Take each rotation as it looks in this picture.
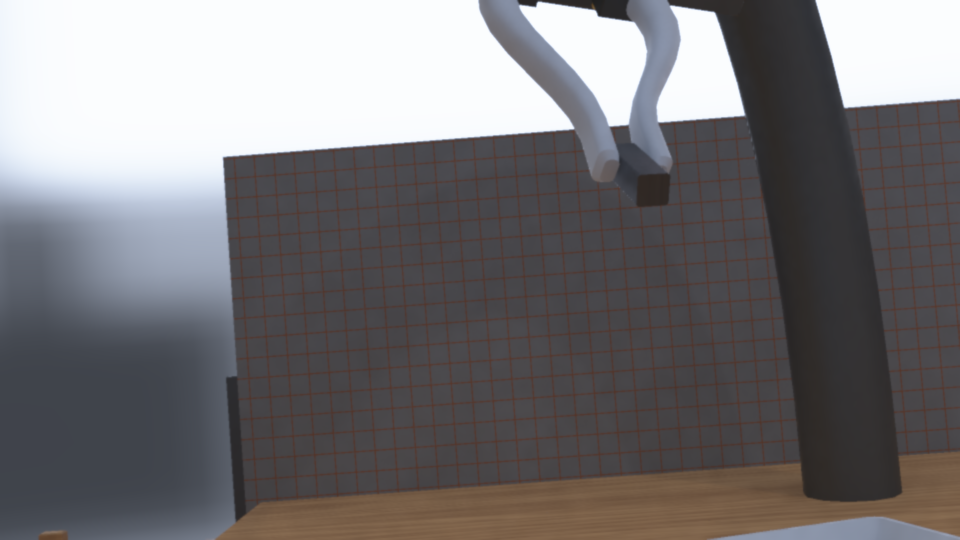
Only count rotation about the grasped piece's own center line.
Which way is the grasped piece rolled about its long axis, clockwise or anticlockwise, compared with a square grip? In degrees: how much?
10° anticlockwise
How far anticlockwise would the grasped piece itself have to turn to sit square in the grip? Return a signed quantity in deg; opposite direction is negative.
-10
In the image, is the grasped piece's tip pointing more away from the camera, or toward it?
toward
